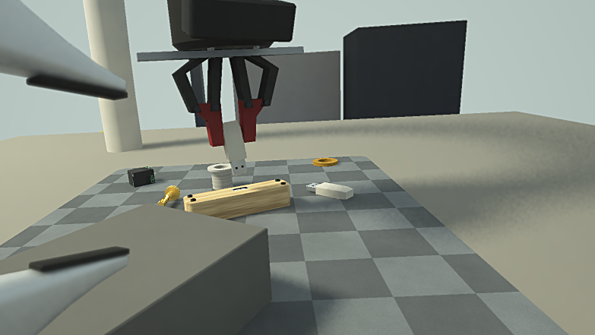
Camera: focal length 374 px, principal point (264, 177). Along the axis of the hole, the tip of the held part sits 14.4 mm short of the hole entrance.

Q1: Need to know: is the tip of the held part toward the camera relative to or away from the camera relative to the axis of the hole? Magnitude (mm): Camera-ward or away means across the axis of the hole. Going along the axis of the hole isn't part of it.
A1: Can't tell exactly from this view: somewhere between 9 mm toward and 3 mm away. I'd look again from closer, or from another side.
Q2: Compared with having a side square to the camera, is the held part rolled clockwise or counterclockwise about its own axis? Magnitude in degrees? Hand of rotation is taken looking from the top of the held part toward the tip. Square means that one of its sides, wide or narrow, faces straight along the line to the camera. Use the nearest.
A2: Unclear from this view: probably between 6° clockwise and 27° counterclockwise. A closer look or another angle would help.
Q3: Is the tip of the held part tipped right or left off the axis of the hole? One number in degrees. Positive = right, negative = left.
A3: 8
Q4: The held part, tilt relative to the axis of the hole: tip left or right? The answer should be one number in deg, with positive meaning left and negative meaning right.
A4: -8
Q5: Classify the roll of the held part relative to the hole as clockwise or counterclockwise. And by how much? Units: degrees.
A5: Unclear from this view: probably between 9° clockwise and 24° counterclockwise. I'd look again from closer, or from another side.
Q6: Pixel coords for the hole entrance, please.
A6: (240, 188)
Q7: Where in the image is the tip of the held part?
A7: (240, 173)
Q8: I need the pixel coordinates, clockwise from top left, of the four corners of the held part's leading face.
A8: (232, 175), (245, 171), (247, 172), (234, 175)
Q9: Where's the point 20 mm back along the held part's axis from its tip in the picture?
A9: (235, 150)
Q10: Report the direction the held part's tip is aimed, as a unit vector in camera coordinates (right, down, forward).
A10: [0.20, 0.95, 0.23]
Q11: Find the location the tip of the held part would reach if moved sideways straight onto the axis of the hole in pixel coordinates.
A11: (238, 172)
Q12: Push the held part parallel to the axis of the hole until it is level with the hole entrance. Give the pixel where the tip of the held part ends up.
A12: (241, 189)
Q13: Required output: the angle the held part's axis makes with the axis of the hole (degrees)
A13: 8
